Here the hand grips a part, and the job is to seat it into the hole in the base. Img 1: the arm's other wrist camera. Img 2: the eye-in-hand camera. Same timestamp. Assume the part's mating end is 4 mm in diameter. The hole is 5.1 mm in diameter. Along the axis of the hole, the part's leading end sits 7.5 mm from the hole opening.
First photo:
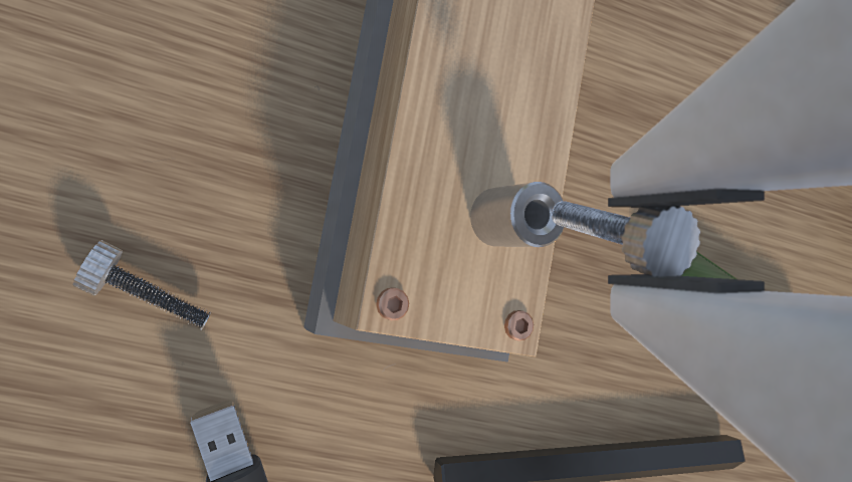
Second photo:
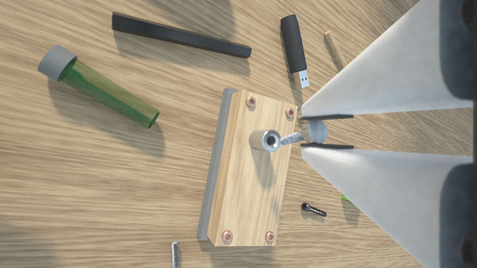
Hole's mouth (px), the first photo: (540, 214)
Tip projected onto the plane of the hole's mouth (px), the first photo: (535, 214)
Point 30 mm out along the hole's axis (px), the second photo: (316, 143)
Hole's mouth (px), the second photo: (272, 140)
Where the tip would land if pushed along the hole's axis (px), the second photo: (274, 140)
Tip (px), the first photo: (561, 213)
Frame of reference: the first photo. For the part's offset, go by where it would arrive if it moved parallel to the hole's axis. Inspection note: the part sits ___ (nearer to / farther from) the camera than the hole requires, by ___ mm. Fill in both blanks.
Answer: Nearer to, 1.0 mm
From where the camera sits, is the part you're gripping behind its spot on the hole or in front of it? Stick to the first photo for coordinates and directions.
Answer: In front
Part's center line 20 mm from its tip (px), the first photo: (651, 238)
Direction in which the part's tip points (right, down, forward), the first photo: [-0.42, -0.20, 0.88]
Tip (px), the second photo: (283, 141)
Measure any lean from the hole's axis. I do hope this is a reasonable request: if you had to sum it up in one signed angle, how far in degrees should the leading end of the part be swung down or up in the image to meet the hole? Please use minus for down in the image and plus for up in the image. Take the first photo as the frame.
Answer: -12°
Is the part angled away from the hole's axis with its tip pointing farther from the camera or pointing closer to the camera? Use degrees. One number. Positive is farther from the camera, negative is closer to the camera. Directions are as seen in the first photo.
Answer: -1
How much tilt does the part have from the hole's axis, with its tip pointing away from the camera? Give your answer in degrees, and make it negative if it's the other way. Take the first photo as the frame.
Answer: -1
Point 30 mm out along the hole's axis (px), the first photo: (670, 206)
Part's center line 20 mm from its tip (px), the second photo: (311, 132)
